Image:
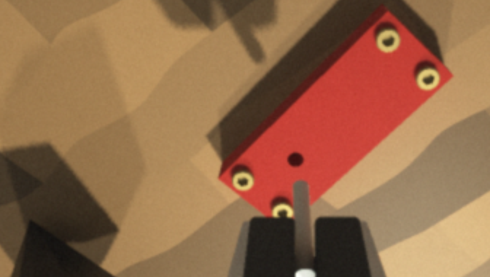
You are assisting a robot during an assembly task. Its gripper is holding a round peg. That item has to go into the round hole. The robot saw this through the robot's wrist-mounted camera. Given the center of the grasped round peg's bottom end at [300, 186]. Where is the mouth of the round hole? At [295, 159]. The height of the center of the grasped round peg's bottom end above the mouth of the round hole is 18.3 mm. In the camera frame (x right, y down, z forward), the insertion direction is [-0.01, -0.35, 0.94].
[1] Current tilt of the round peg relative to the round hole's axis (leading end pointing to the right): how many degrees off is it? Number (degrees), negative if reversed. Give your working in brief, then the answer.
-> Leading end at [300, 186]
20 mm back along its center line: [303, 244]
If it were straight, that would be at [302, 231]
The difference has a component of 1.4 px to the right
At about 4.28 px/mm, that's 1.4 / 4.28 = 0.3 mm
Its back end leans asin(0.3 / 20) = 1° that way, so its leading end points to the left
Final answer: -1

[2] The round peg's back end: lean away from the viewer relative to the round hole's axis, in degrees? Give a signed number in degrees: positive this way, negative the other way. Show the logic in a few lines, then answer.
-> Leading end at [300, 186]
20 mm back along its center line: [303, 244]
If it were straight, that would be at [302, 231]
The difference has a component of 14.3 px away from the viewer
At about 3.57 px/mm, that's 14.3 / 3.57 = 4.0 mm
Its back end leans asin(4.0 / 20) = 12° that way, so its leading end points toward the viewer
Final answer: 12

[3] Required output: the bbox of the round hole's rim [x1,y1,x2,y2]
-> [287, 152, 303, 167]

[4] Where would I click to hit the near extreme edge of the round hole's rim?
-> [295, 152]

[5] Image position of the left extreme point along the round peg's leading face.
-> [292, 186]

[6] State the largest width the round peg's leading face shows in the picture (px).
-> 16 px

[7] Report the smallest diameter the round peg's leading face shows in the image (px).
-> 12 px

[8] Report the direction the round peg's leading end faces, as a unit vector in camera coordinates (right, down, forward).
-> [-0.03, -0.53, 0.85]

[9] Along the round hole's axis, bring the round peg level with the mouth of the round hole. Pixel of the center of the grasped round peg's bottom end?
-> [299, 153]

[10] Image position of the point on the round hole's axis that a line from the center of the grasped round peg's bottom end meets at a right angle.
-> [296, 192]
